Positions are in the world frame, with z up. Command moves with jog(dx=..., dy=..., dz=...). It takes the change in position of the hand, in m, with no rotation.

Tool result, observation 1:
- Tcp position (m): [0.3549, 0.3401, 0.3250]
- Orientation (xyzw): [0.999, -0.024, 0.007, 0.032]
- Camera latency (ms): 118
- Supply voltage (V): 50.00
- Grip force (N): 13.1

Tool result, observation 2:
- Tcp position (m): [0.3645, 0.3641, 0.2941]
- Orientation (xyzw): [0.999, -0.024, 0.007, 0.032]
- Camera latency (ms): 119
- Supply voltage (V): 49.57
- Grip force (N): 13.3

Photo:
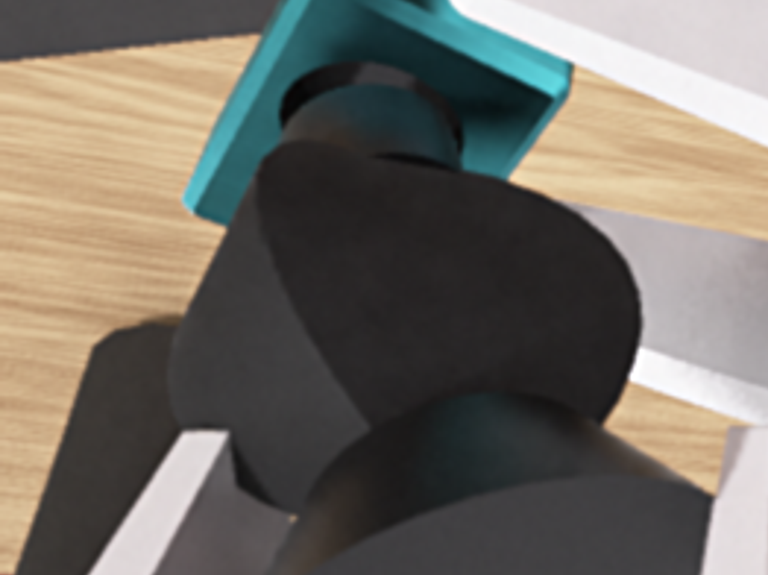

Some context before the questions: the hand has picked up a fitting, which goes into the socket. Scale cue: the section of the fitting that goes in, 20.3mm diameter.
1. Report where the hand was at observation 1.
[0.3549, 0.3401, 0.3250]
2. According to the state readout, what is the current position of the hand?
[0.3645, 0.3641, 0.2941]
